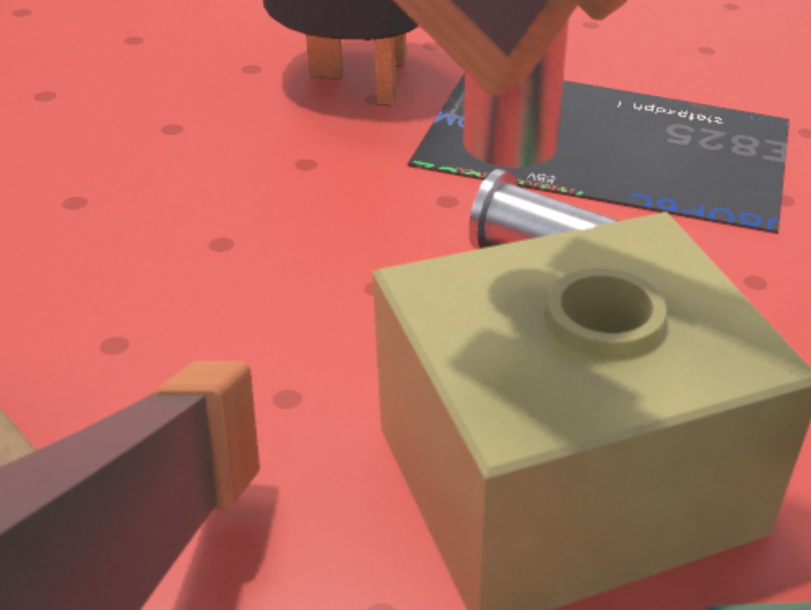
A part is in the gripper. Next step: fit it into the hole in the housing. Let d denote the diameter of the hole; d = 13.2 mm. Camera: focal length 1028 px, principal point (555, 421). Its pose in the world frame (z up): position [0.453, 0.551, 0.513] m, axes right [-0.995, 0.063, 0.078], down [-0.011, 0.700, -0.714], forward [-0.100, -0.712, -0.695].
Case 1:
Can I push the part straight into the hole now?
No. Shift the part 15.3 mm right and 8.1 mm toward the camera. Then push it straight in.
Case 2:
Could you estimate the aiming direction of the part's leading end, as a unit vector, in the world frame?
[0.01, 0.01, -1.00]
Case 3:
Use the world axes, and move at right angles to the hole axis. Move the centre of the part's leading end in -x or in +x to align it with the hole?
-x
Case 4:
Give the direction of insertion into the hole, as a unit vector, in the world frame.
[0.00, 0.00, -1.00]
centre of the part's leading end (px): (510, 143)
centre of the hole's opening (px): (606, 303)
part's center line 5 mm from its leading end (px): (512, 108)
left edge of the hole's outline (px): (560, 299)
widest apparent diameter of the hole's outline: 93 px
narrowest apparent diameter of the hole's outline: 56 px
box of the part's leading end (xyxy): [463, 120, 556, 167]
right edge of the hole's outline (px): (653, 308)
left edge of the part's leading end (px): (463, 138)
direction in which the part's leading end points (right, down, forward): [-0.08, 0.72, 0.69]
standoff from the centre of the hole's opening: 19.0 mm
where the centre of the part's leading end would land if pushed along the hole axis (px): (504, 259)
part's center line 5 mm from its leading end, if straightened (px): (512, 108)
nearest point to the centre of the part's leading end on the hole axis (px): (623, 186)
